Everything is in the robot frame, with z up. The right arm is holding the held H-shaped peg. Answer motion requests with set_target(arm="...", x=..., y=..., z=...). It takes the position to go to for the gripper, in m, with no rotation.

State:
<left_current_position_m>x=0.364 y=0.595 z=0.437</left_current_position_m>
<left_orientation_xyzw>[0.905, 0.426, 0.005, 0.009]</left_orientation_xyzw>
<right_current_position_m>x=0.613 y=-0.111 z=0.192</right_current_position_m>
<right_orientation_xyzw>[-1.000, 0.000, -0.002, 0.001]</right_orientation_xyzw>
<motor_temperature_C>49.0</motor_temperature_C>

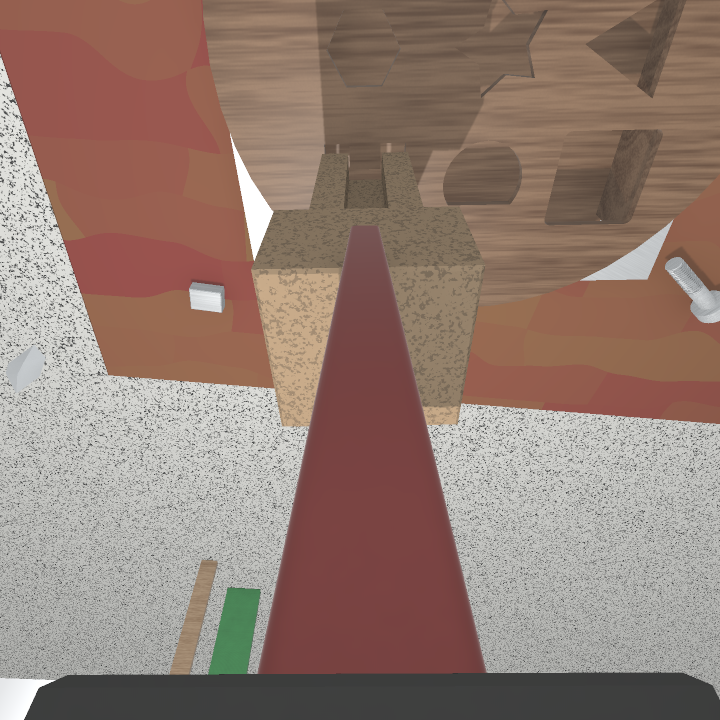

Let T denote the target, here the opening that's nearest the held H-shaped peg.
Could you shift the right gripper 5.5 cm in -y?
set_target(arm="right", x=0.613, y=-0.166, z=0.192)

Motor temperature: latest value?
49.0 C
